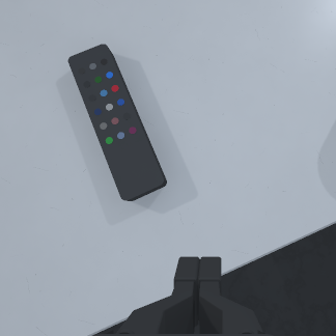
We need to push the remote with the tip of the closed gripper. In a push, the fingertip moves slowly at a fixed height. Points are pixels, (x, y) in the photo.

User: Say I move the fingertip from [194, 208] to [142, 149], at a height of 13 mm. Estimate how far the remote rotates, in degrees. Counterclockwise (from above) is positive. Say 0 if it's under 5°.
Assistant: -14
